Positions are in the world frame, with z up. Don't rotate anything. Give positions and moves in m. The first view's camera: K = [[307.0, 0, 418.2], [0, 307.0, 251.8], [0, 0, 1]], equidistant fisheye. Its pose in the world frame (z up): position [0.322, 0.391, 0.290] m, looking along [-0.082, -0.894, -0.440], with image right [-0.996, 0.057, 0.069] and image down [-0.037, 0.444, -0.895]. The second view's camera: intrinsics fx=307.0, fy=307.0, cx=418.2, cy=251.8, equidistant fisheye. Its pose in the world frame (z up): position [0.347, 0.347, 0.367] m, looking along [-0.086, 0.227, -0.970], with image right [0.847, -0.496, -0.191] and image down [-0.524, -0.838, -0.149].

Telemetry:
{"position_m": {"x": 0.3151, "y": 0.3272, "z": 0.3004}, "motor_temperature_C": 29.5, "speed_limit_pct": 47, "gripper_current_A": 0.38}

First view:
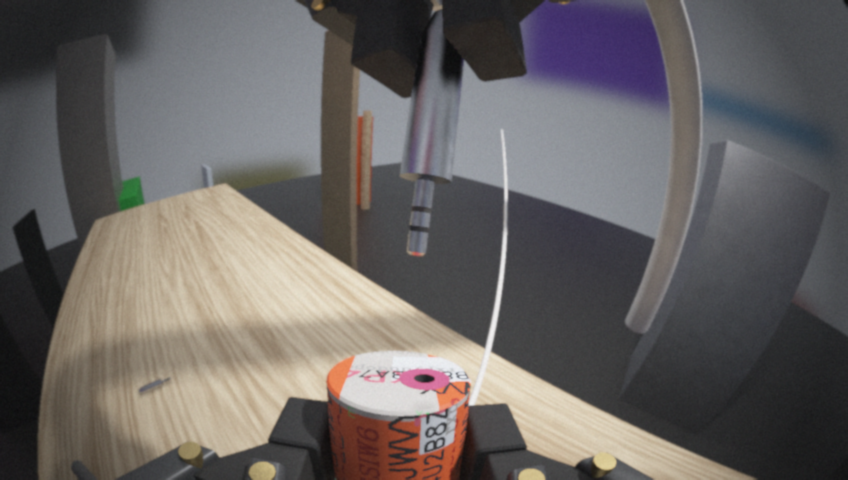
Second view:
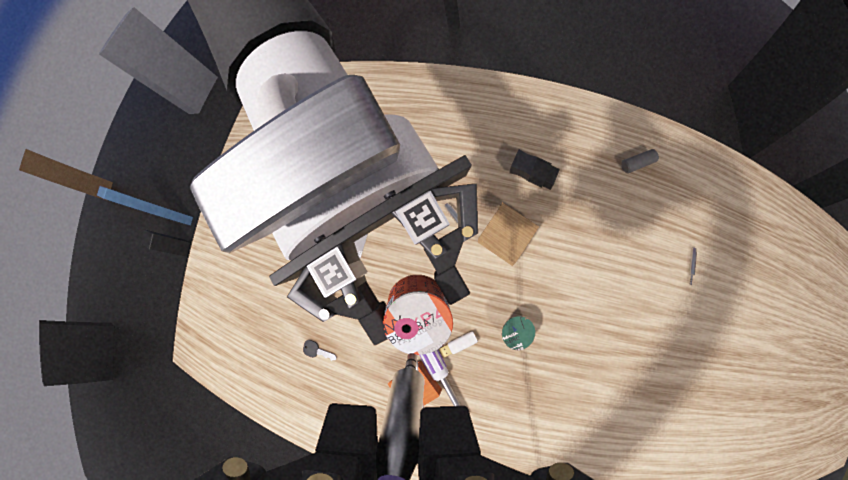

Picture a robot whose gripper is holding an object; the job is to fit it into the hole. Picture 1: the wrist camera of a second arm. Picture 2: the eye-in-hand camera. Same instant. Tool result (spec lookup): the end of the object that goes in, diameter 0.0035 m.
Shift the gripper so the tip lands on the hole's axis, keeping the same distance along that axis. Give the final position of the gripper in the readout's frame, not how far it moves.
{"x": 0.3125, "y": 0.3273, "z": 0.3005}
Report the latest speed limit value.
47%
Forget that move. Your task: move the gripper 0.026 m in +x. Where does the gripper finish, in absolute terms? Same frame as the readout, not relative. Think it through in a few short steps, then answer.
Now at {"x": 0.3151, "y": 0.3272, "z": 0.3004}
Move by {"x": 0.0260, "y": 0.0000, "z": 0.0000}
x: 0.3151 + 0.0260 = 0.3411
y: 0.3272 + 0.0000 = 0.3272
z: 0.3004 + 0.0000 = 0.3004
Final answer: {"x": 0.3411, "y": 0.3272, "z": 0.3004}
